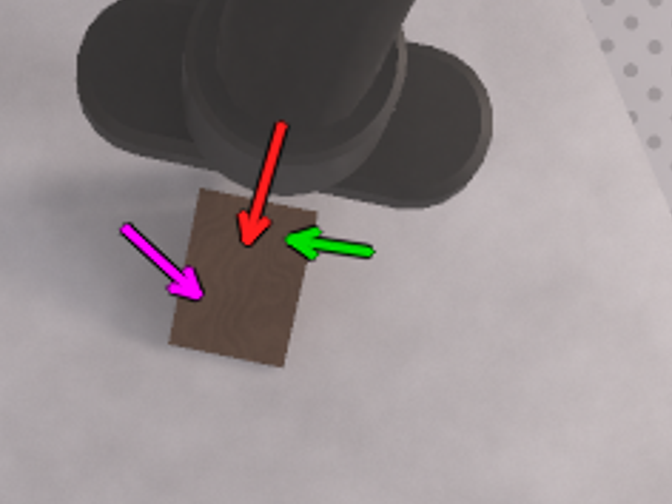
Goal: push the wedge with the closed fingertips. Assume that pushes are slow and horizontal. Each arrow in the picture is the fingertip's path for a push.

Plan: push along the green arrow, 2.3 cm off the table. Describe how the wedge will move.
It slides, and turns counterclockwise by about 15° (seen from above).
